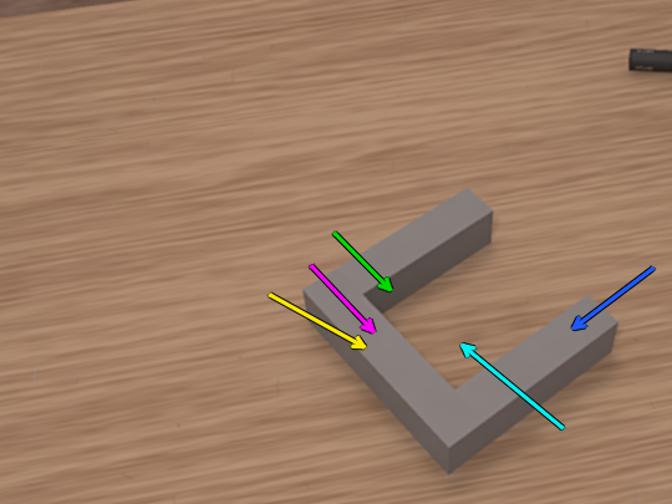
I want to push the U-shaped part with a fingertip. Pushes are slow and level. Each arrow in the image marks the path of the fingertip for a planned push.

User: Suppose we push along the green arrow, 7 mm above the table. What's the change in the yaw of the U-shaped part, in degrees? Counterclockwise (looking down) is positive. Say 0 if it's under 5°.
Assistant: 0
